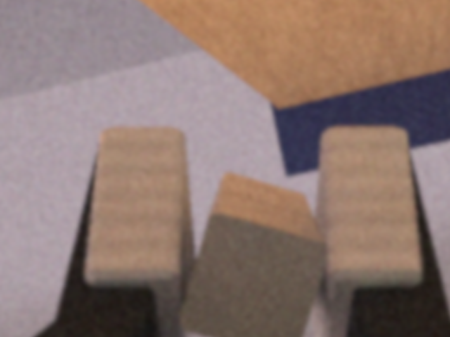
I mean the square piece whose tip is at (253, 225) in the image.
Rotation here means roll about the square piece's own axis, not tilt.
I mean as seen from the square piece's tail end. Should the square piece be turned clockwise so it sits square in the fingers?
No
